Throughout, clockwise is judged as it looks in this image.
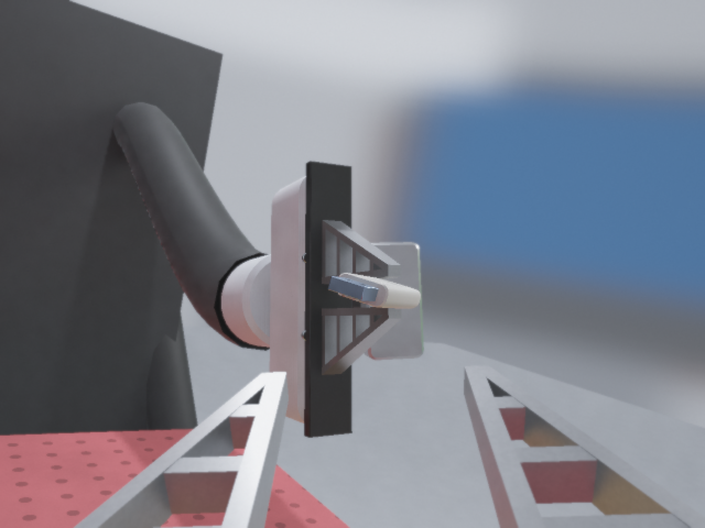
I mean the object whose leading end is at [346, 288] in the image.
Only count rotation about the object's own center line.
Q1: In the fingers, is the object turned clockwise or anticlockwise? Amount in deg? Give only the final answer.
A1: clockwise, 18°
